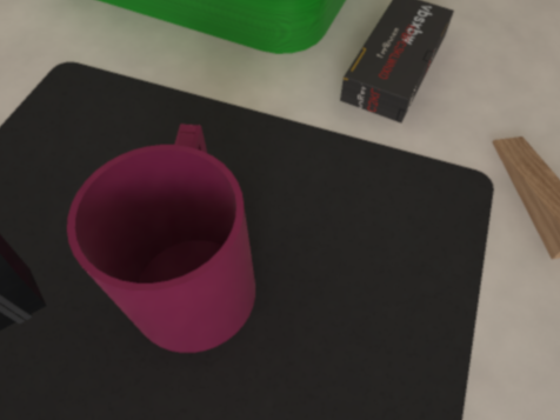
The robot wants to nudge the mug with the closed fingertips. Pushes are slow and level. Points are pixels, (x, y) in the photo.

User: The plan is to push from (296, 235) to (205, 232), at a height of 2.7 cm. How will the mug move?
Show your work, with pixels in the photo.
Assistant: In the photo, it goes mostly left.
The center of mass is at (183, 254). Projected to the push's height, it's at (188, 266).
The push's line passes above the center of mass.
Pushing left, above the center of mass, turns it counterclockwise.
Answer: It slides, and turns counterclockwise by about 20° (seen from above).
